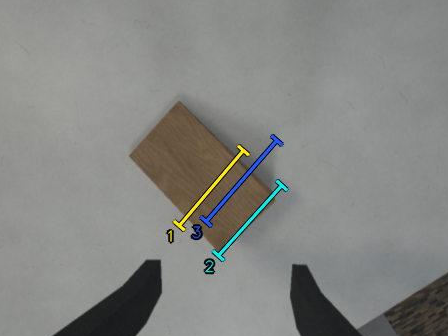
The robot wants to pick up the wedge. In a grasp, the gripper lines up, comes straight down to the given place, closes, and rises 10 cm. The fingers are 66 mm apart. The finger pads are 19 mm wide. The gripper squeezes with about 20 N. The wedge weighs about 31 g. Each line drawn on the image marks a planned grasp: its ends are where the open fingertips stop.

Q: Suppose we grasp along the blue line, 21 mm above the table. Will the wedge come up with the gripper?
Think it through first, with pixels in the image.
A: Open fingertips: (206, 221) and (276, 140)
Way in: clear.
Between the pads: nothing. They close 3 mm short of it.
Answer: No
